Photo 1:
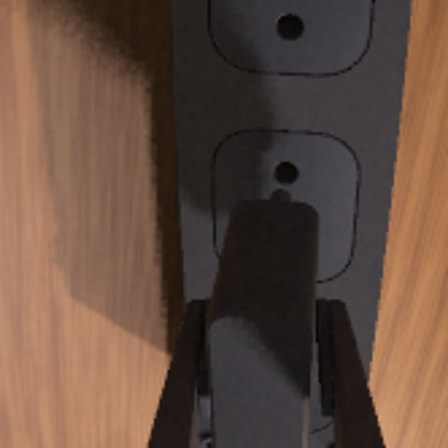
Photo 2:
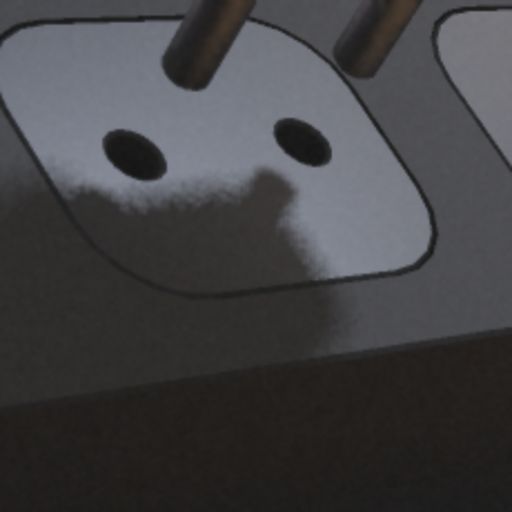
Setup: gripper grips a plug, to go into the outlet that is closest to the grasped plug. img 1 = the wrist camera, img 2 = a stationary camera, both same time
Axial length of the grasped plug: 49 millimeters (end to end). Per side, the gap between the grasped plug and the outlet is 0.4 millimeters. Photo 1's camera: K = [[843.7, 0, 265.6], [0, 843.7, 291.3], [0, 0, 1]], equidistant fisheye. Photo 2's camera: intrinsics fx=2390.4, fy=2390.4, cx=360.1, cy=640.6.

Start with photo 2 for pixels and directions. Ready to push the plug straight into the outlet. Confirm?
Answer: Yes. It's lined up and straight, so push it straight in.
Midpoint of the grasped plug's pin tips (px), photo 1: (280, 235)
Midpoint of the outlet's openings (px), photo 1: (284, 210)
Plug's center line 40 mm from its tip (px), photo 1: (263, 367)
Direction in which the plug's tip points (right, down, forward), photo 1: [0.09, -0.62, 0.78]
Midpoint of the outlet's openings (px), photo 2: (221, 148)
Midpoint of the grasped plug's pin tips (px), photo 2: (270, 70)
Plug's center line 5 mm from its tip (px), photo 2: (296, 26)
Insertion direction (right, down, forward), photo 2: [-0.46, 0.56, 0.69]
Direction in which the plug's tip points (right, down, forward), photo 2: [-0.46, 0.56, 0.69]
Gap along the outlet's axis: 9.6 mm
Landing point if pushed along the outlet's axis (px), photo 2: (221, 149)
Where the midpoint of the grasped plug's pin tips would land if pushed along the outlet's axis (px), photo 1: (283, 210)
